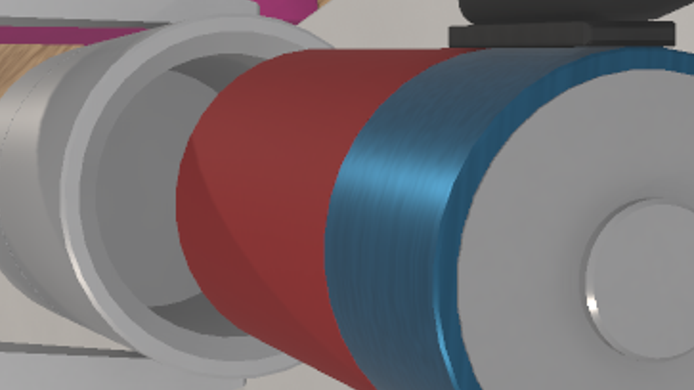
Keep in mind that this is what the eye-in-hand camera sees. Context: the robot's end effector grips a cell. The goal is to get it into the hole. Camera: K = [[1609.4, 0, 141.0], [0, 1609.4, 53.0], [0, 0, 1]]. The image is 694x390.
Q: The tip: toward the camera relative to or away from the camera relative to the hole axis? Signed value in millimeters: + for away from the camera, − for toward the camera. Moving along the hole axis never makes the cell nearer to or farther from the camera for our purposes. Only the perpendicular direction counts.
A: 3.1

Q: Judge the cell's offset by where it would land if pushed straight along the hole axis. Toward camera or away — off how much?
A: 3.1 mm away from the camera.
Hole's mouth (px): (239, 195)
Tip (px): (318, 199)
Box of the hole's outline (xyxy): [101, 52, 371, 338]
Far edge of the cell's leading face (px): (455, 212)
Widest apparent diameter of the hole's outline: 287 px
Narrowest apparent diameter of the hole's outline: 269 px
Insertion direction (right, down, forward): [-0.26, 0.06, 0.96]
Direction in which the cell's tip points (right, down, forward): [-0.26, 0.00, 0.96]
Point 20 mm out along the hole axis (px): (319, 202)
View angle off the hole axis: 19°
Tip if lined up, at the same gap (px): (284, 199)
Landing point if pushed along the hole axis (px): (271, 195)
